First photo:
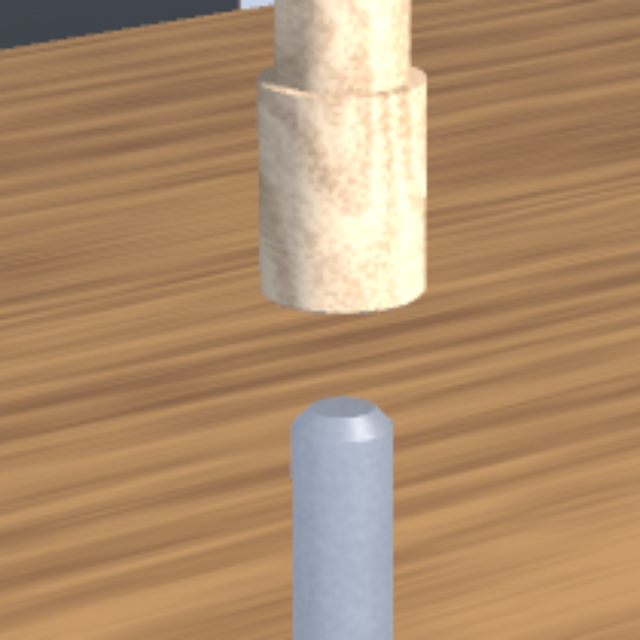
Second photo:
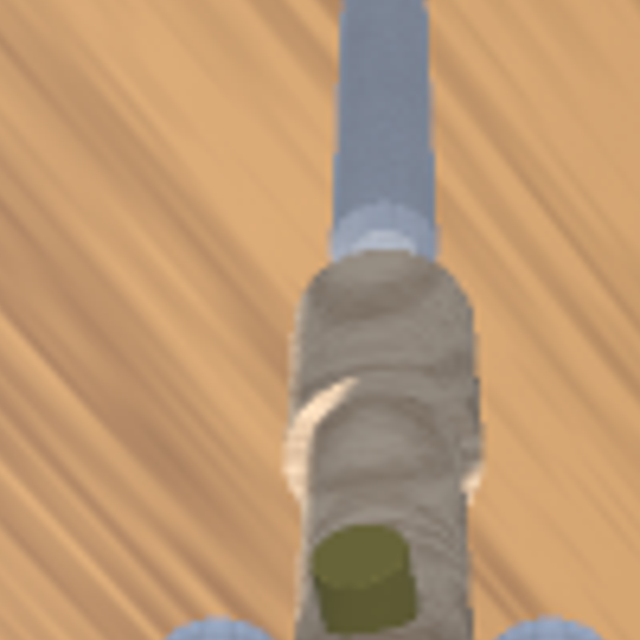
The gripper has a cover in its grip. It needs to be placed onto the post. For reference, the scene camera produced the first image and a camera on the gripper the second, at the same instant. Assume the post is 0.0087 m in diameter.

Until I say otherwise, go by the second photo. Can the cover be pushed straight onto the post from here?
Yes. It's lined up and straight, so slide it straight on.
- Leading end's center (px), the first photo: (342, 290)
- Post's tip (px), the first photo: (342, 407)
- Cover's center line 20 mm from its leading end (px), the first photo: (342, 49)
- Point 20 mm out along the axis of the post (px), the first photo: (342, 173)
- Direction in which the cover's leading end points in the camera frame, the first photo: [0.00, 0.89, 0.45]
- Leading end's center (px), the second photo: (384, 326)
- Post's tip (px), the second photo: (384, 260)
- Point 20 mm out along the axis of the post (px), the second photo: (384, 397)
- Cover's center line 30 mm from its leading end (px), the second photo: (384, 571)
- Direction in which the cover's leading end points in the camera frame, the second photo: [0.00, -0.36, 0.93]
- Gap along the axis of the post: 10.1 mm
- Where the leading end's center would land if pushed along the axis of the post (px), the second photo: (384, 260)
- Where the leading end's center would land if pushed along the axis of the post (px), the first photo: (342, 407)
